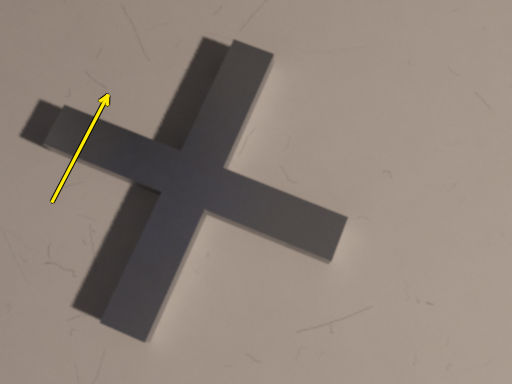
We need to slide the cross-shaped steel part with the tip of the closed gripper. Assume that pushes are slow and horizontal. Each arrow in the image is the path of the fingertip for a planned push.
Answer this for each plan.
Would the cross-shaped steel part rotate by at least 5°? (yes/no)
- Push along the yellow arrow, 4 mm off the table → yes
